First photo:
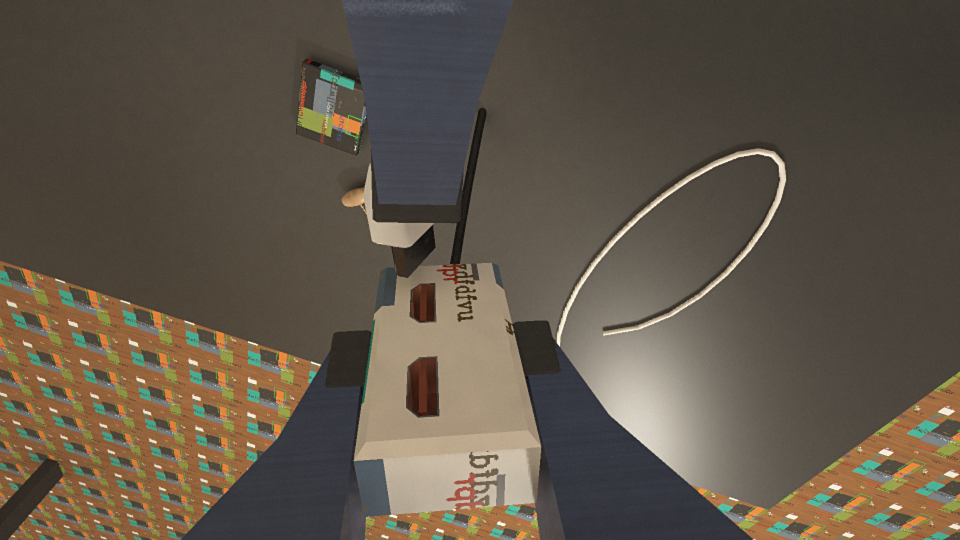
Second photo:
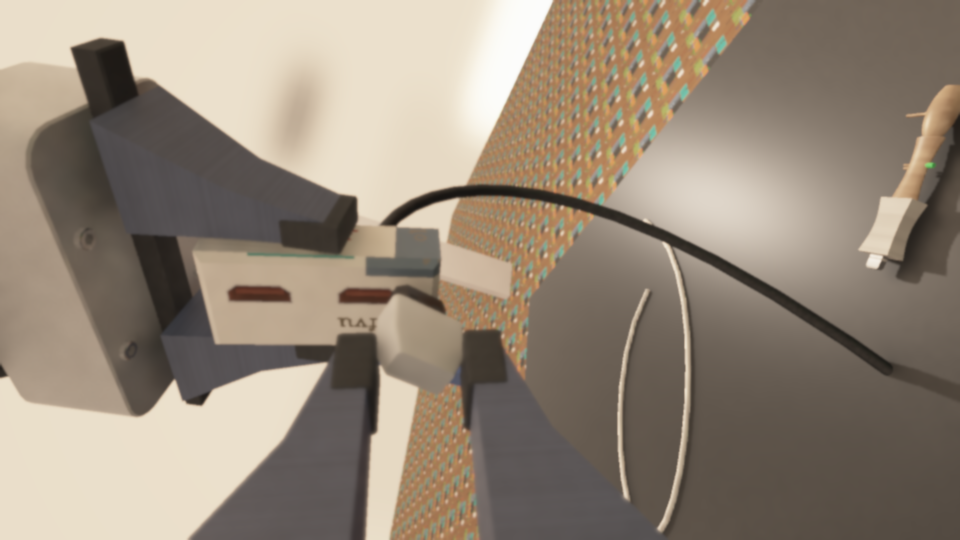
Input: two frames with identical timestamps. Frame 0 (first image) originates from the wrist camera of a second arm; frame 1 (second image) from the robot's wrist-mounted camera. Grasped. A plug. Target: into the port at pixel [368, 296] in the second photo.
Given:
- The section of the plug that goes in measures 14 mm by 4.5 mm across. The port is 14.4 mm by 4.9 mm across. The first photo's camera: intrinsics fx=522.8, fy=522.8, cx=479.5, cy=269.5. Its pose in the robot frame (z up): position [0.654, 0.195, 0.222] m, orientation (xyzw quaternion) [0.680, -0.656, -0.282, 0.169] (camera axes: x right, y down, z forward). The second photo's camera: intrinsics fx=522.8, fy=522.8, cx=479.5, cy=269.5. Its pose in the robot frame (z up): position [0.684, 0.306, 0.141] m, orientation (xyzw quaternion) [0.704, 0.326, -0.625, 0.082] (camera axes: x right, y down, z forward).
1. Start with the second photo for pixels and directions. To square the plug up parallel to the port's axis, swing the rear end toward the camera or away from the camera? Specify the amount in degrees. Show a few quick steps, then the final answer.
If it were straight, the plug would be seen about 39° from end-on
It's seen about 36° from end-on
Its rear end leans 39 - 36 = 3° toward the camera, so its tip points away from the camera
Final answer: 3° away
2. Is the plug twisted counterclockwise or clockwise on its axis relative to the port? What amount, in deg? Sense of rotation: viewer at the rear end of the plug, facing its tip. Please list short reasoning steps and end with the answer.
Across its tip, its midline runs from [395, 286] to [444, 310]
Matched to the port, that would run from [391, 297] to [449, 299]
So it's rolled about 28° clockwise
Final answer: 28° clockwise
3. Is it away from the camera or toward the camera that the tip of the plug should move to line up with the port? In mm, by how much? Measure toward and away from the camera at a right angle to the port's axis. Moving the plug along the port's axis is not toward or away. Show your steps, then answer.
The second photo: tip at [420, 298], port at [368, 296]
The first photo: tip at [414, 261], port at [423, 302]
Let g be the gap along the axis, d the offset away from the second photo's camera, and s the offset to the right in the second photo
s ≈ 12.7 mm
In the second photo it looks -0.5 mm out along the axis: 0.63 g + 0.77 d - 0.06 s = -0.5
In the first photo it looks 9.7 mm out along the axis: 0.83 g - 0.03 d + 0.56 s = 9.7
Solving: g = 3.0 mm, d = -2.1 mm
Final answer: 2.1 mm away
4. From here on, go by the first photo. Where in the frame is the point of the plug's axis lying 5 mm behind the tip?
[411, 243]
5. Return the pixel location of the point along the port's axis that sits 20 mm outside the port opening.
[417, 219]
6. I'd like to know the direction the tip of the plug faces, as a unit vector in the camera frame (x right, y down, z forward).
[0.06, 0.84, 0.54]
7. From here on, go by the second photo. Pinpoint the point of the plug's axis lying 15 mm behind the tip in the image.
[420, 338]
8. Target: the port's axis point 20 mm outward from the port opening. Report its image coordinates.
[362, 353]
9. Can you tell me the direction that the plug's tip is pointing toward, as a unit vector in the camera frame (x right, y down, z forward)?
[-0.09, -0.54, 0.84]
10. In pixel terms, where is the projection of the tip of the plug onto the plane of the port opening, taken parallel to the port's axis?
[420, 291]
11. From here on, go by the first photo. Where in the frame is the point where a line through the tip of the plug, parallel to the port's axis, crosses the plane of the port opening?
[414, 272]
